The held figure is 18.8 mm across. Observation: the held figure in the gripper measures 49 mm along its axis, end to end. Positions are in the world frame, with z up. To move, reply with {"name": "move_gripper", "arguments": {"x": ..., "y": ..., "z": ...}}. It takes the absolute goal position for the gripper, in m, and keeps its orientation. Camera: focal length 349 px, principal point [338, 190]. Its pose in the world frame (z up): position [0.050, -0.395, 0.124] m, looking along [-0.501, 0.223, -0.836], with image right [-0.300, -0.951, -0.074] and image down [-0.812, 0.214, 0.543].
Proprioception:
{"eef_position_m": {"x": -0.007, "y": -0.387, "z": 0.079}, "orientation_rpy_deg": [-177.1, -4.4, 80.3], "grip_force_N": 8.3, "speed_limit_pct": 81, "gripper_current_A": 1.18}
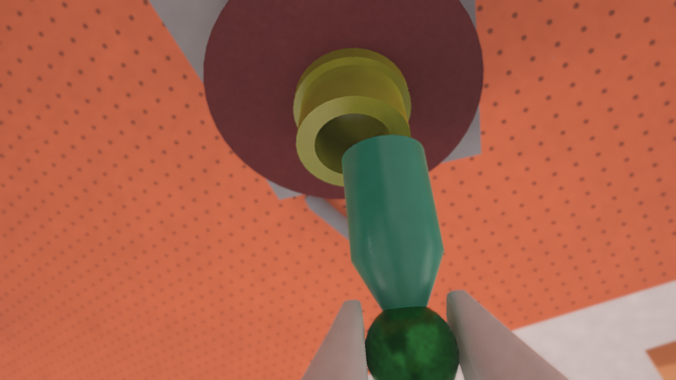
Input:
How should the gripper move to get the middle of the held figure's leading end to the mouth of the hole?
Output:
{"name": "move_gripper", "arguments": {"x": -0.005, "y": -0.380, "z": 0.074}}
